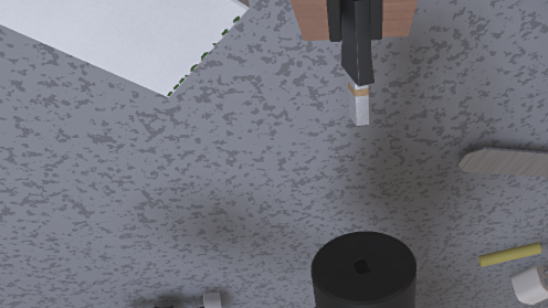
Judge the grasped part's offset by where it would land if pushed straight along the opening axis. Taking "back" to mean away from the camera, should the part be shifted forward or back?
back

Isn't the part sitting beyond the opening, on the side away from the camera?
No

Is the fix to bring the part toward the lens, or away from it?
Away from the lens, 3.7 mm.

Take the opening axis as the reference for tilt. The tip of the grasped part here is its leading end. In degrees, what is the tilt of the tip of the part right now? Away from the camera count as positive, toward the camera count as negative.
+2.3°

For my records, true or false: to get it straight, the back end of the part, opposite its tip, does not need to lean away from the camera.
False

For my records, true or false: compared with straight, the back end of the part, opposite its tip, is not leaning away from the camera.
True

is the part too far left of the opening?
no

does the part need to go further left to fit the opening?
yes

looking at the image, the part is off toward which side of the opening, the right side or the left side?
the right side
